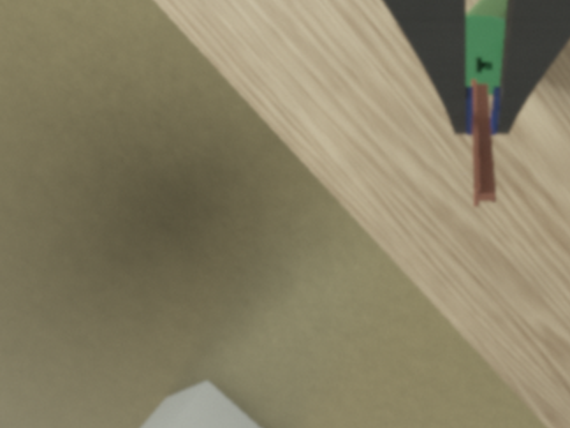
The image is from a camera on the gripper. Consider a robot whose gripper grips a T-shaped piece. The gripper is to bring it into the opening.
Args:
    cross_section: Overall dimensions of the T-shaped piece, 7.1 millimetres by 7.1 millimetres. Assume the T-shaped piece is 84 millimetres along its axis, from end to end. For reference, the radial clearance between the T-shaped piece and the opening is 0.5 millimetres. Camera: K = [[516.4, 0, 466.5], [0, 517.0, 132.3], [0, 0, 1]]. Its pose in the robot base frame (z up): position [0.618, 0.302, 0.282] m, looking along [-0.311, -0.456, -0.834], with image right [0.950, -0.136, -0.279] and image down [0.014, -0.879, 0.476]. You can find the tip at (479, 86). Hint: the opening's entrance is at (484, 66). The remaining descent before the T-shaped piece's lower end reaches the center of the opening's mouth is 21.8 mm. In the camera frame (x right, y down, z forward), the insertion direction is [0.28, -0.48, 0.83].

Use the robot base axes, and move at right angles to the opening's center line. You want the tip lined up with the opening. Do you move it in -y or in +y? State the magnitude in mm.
1.2 mm +y
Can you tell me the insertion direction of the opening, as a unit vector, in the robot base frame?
[0.00, 0.00, -1.00]
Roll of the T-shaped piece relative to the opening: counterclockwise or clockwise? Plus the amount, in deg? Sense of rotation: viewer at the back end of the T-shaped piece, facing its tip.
Unclear from this view: somewhere between 22° clockwise and 9° counterclockwise. A closer look or another angle would help.
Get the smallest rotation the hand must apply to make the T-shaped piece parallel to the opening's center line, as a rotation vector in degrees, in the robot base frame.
[-2, -16, 0]
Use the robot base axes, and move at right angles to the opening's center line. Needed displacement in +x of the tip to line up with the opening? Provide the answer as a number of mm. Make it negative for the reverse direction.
-3.3
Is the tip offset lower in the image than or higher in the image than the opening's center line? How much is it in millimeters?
0.7 mm lower
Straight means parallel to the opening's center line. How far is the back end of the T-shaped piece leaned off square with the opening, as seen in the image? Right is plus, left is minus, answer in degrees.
16°
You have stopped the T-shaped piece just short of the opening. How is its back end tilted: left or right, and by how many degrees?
Right, 16°
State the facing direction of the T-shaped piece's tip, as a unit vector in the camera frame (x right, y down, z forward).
[0.00, -0.50, 0.87]
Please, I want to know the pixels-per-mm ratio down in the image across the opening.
1.9
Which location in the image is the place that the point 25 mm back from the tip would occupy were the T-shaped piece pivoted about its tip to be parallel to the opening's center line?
(463, 110)
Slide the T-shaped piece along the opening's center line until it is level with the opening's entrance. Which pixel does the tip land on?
(491, 68)
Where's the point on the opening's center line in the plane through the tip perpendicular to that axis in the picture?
(472, 83)
